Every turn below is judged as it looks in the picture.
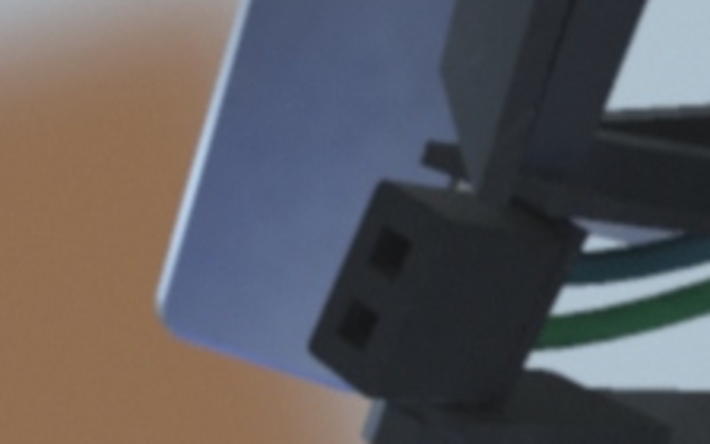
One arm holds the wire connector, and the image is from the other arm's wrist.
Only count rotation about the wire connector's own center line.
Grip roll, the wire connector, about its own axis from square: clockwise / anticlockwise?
clockwise

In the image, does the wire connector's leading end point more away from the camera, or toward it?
toward
